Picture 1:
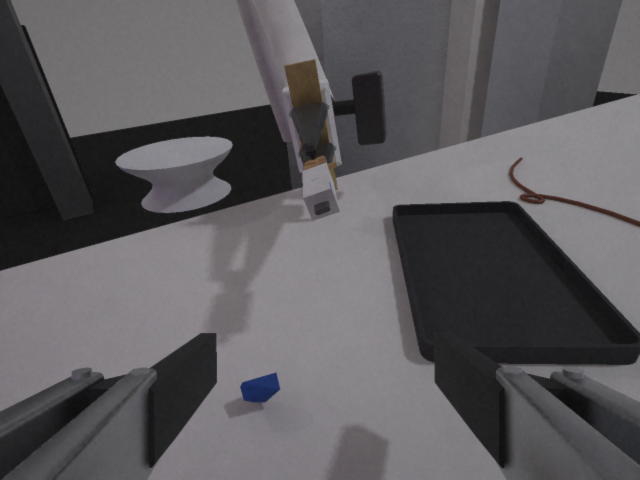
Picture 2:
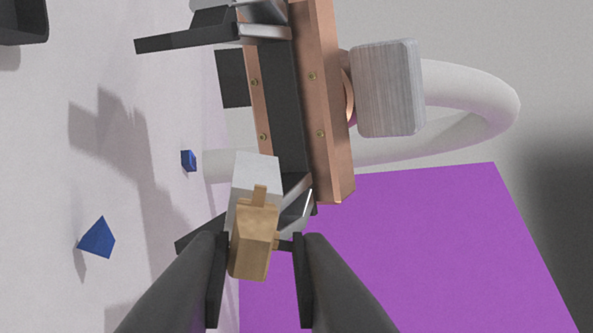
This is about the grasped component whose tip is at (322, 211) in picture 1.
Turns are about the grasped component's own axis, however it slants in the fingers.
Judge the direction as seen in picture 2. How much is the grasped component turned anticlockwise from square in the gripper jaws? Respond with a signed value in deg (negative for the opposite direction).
-9
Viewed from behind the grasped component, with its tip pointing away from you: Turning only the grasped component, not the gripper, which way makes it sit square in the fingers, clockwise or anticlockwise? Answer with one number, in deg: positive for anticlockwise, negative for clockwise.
+9
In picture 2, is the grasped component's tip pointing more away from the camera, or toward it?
Away
